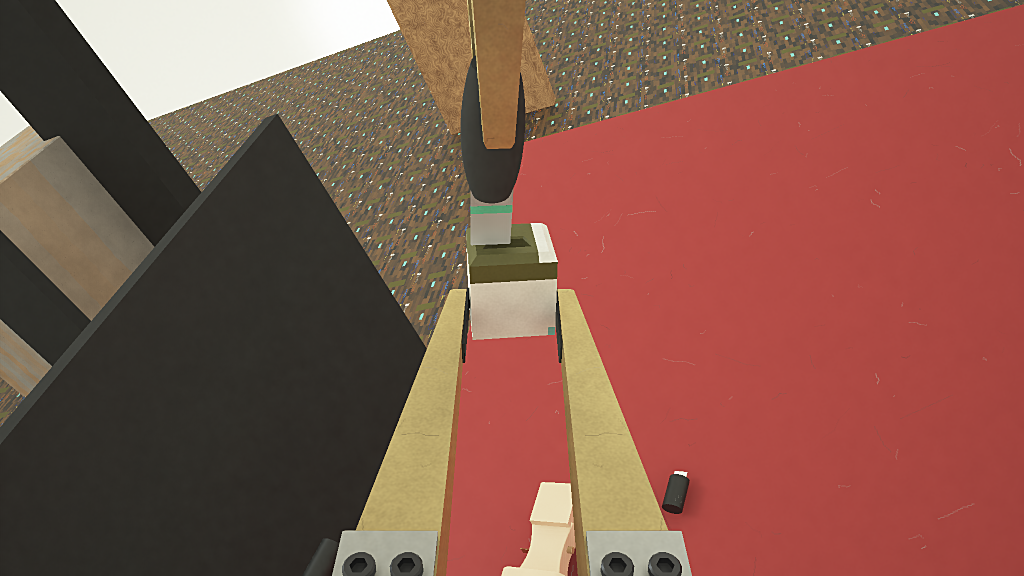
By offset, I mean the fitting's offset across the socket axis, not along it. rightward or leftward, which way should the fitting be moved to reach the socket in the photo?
rightward
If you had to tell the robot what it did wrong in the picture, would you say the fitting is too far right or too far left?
I'd say it's too far left.
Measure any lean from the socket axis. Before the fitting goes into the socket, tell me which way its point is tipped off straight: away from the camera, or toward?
Away
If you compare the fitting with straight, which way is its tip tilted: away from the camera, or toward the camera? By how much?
Away from the camera, 17 degrees
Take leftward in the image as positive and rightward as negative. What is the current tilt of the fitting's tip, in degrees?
2°
